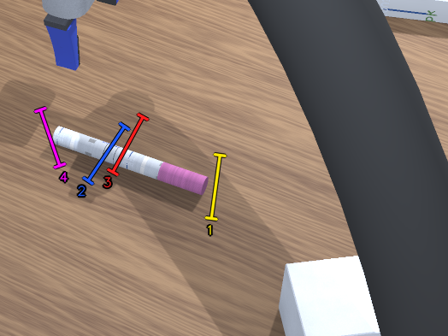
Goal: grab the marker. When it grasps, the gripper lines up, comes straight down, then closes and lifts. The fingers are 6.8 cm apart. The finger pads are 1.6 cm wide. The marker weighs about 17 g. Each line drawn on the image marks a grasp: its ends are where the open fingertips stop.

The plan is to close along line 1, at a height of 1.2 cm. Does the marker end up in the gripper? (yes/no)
no
